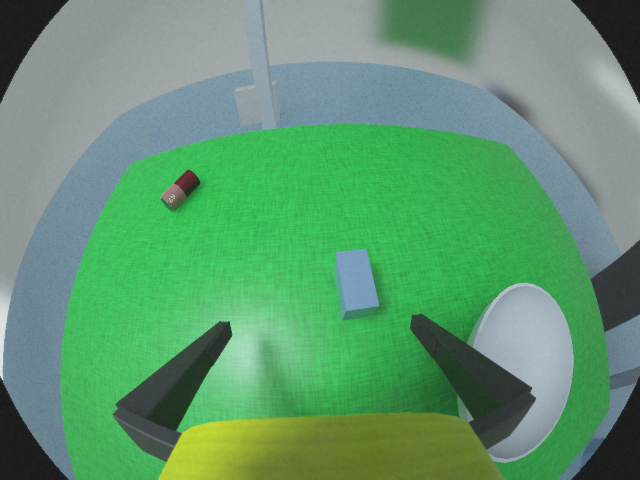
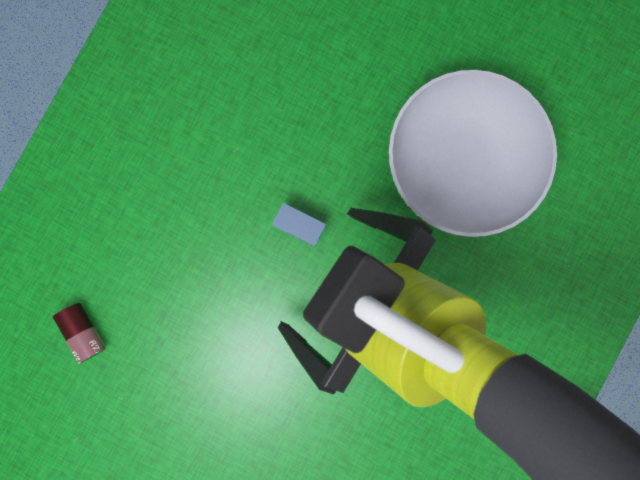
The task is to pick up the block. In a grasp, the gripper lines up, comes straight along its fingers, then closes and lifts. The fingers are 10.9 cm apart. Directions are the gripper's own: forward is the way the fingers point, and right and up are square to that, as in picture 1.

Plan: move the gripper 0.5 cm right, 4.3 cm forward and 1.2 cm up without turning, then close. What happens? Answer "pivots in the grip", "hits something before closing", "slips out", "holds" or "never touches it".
holds

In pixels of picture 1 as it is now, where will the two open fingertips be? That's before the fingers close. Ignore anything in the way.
(254, 286) and (396, 280)

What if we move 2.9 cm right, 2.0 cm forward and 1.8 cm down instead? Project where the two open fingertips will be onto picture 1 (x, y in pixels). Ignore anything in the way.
(284, 337) and (431, 324)
